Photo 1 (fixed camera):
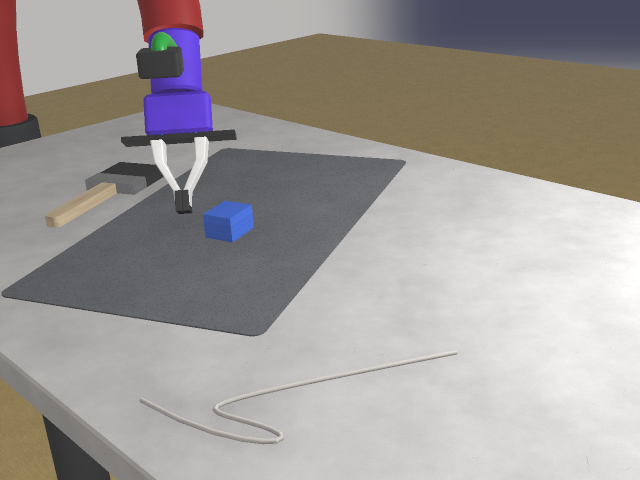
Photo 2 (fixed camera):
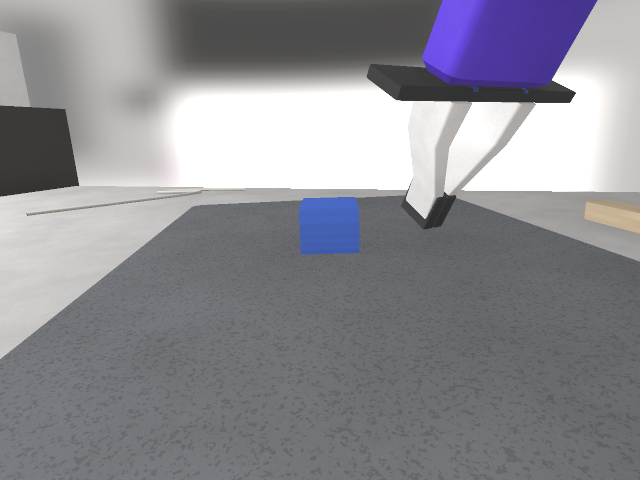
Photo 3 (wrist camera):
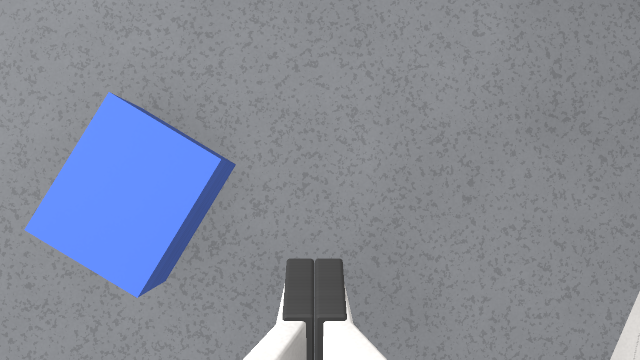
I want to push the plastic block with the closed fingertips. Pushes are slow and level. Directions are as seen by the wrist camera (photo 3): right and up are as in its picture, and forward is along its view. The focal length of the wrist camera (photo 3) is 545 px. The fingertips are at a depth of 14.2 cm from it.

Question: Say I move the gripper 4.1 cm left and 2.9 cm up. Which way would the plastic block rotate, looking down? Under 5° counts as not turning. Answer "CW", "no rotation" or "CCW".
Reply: CCW

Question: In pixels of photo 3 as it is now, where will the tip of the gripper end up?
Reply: [157, 180]

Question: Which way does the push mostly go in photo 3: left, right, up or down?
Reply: left

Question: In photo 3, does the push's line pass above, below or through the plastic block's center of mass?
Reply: Above it
